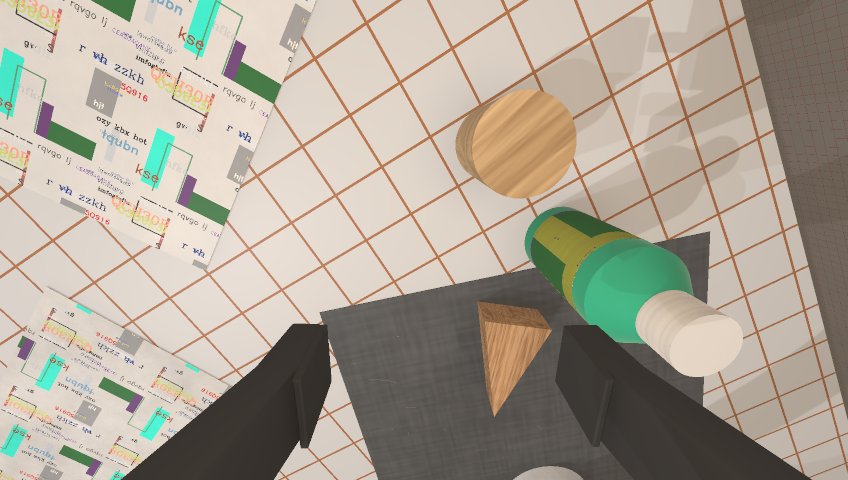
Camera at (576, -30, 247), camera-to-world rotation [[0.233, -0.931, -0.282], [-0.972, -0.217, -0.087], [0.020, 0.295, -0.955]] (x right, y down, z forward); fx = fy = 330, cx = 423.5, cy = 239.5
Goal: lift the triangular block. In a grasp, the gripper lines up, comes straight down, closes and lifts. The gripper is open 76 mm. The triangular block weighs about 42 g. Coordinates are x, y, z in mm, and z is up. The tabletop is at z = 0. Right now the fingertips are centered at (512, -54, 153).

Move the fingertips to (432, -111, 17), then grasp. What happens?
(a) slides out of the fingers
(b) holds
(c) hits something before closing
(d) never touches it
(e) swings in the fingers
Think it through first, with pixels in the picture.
Open fingertips: (428, 343) and (522, 343)
Their height above the table: 17 mm
Way in: a finger hits the triangular block at (528, 365).
Answer: c
